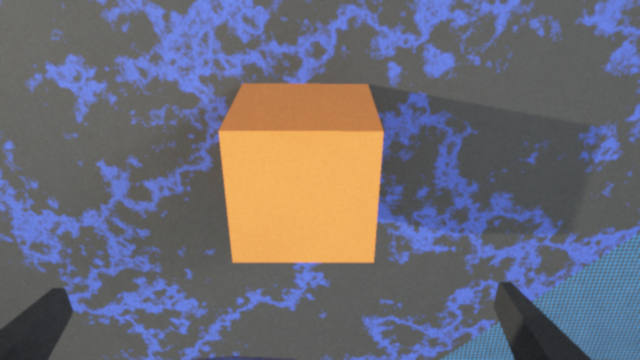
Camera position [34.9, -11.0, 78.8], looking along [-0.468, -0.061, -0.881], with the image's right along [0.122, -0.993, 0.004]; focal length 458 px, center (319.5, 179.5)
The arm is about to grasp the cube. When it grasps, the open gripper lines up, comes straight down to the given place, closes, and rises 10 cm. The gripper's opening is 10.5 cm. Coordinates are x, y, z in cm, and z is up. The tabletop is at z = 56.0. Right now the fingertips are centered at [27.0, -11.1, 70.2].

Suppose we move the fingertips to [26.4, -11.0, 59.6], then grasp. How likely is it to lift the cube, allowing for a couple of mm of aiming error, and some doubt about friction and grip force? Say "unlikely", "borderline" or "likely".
likely
